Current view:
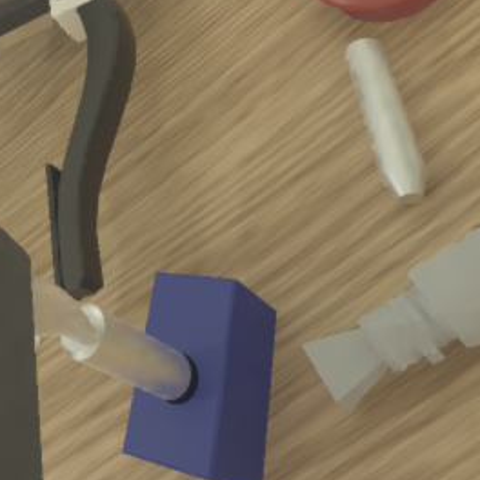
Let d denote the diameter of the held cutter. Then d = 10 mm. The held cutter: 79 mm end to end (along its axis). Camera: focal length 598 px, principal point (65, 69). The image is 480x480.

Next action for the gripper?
It's lined up and straight, so push it straight in.

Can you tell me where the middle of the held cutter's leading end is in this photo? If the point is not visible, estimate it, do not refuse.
(172, 375)

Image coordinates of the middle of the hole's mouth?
(176, 377)

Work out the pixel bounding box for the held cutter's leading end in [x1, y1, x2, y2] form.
[156, 355, 188, 395]

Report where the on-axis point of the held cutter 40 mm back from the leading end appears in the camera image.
(64, 321)

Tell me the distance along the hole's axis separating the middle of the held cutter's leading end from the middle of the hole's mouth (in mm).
2.2 mm

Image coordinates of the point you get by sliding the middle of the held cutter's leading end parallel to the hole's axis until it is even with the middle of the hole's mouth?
(177, 377)

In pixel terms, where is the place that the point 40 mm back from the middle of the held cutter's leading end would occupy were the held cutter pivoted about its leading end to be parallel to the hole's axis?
(64, 322)

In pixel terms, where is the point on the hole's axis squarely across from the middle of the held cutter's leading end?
(172, 375)
